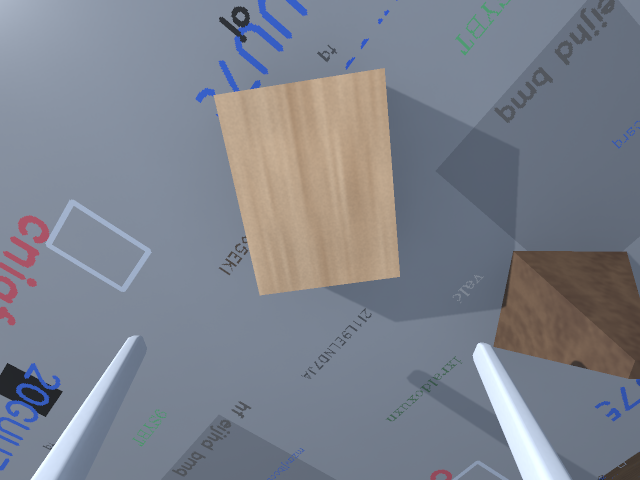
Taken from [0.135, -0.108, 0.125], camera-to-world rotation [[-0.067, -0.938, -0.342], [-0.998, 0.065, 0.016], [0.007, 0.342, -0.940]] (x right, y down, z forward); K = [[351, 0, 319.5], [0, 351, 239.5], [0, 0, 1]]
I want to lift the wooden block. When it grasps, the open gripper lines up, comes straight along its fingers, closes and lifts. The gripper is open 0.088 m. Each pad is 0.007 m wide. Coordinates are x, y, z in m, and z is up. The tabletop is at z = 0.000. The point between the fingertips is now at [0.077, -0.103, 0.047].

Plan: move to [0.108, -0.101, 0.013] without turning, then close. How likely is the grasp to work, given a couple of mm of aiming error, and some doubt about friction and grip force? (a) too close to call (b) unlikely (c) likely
c

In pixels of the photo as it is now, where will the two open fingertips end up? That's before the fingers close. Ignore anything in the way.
[163, 198] and [433, 206]

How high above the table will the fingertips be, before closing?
0.013 m

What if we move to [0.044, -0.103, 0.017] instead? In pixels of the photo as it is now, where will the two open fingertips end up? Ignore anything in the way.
[202, 366] and [434, 370]

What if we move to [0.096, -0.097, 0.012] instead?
[161, 233] and [419, 239]

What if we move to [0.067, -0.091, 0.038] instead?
[128, 354] and [421, 360]

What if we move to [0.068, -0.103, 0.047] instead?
[153, 370] and [472, 377]
